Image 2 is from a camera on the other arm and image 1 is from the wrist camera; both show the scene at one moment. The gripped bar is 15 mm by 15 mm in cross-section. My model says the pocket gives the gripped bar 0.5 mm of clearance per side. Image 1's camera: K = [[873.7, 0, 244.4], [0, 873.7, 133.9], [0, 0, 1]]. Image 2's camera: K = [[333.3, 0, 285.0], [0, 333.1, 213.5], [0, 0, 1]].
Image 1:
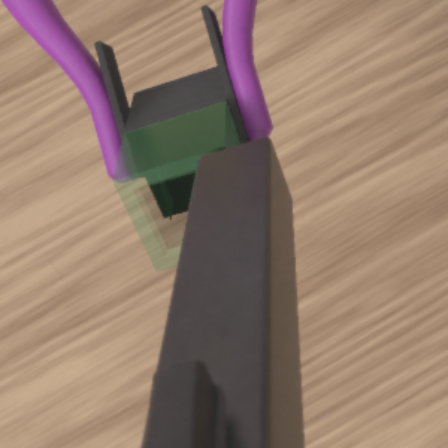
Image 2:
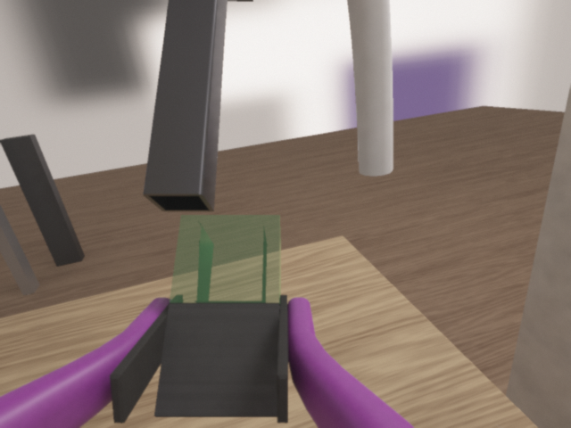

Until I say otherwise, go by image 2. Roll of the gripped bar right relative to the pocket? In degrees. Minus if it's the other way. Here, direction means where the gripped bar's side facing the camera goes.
0
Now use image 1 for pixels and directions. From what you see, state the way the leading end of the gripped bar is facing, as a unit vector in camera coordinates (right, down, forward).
[0.03, -0.36, 0.93]
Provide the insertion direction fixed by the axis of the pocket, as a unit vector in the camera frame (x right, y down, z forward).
[-0.01, -0.46, 0.89]
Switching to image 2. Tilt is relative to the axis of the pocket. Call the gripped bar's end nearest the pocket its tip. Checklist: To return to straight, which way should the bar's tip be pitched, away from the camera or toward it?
The tip should be pitched 6° toward the camera.
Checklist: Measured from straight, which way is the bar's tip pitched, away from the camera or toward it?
The tip is pitched 6° away from the camera.
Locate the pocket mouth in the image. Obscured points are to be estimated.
[237, 231]
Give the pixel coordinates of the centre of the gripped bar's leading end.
[181, 203]
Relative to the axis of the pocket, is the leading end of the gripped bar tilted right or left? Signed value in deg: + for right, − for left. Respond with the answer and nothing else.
2
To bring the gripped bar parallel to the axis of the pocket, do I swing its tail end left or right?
right
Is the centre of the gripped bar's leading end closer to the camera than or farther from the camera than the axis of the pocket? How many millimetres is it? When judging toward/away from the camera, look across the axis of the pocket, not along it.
closer, 3 mm
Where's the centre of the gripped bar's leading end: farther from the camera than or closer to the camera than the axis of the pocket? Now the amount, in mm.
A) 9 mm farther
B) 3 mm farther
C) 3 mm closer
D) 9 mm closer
C
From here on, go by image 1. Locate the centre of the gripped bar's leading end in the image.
[245, 180]
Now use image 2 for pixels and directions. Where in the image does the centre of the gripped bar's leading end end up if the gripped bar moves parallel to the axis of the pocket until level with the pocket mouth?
[178, 223]
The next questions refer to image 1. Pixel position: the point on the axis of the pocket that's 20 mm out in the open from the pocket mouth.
[184, 269]
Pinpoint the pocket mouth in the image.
[189, 211]
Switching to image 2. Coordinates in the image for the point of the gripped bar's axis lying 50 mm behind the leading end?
[195, 50]
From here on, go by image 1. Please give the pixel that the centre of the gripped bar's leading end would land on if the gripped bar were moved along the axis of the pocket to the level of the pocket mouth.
[245, 166]
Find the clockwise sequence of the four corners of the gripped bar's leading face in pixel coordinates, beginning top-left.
[196, 158], [269, 135], [293, 202], [222, 223]
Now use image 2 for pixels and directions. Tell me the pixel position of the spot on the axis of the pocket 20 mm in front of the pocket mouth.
[240, 169]
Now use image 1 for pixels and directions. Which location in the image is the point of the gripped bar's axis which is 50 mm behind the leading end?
[235, 325]
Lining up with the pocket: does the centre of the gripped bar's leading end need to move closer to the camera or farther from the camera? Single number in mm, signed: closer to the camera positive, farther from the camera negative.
-11
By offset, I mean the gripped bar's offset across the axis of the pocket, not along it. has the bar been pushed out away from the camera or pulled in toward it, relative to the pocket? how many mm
pulled in toward the camera, 11 mm
